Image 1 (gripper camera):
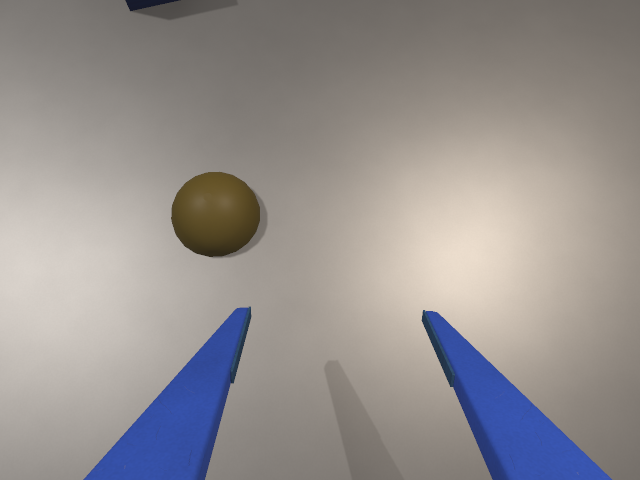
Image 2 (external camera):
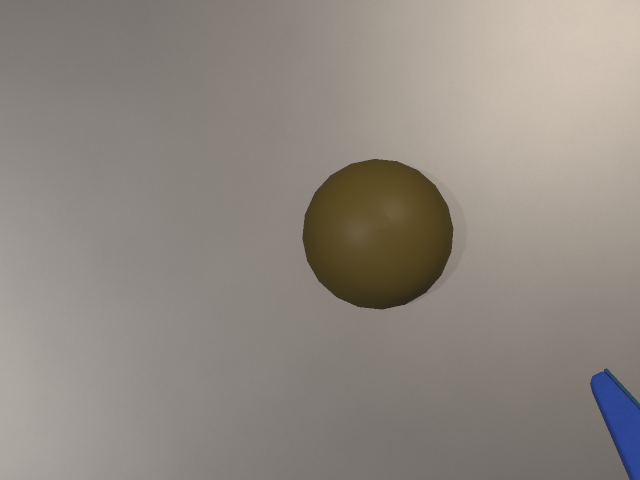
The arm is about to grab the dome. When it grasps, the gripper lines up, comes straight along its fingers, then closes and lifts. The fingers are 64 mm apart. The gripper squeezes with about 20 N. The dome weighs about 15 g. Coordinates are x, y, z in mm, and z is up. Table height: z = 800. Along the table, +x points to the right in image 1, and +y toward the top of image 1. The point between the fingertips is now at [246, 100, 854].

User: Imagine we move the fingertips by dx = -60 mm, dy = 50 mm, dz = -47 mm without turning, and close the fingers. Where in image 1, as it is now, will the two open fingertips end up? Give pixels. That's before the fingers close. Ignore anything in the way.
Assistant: [149, 230] and [275, 233]

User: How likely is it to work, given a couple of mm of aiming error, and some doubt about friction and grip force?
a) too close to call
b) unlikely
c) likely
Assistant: b

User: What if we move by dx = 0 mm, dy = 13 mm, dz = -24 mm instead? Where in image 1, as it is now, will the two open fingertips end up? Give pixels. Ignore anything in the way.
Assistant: [259, 291] and [406, 294]

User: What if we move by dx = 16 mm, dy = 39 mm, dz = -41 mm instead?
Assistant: [298, 247] and [428, 250]
